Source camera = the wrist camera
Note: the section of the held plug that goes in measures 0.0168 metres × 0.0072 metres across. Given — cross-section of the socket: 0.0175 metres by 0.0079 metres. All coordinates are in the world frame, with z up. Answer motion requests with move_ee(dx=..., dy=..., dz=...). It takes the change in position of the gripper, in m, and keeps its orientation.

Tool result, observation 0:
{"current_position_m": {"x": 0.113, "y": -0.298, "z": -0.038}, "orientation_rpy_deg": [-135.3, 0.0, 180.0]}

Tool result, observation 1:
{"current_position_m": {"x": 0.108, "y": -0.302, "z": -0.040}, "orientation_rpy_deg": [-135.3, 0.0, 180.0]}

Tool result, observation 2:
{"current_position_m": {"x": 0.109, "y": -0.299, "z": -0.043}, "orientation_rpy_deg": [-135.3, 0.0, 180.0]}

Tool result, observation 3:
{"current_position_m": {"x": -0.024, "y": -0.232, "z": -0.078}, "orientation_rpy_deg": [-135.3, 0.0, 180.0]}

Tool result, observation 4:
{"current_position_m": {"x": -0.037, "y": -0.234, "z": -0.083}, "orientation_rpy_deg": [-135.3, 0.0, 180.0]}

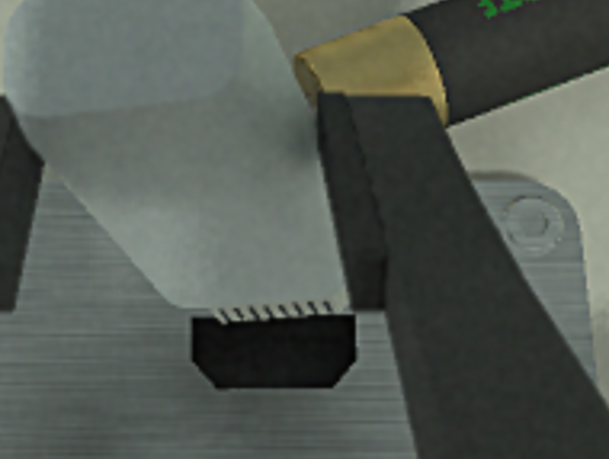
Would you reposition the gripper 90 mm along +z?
move_ee(dx=0.000, dy=0.000, dz=0.090)

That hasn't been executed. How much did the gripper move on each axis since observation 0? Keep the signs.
{"x": -0.150, "y": 0.064, "z": -0.045}
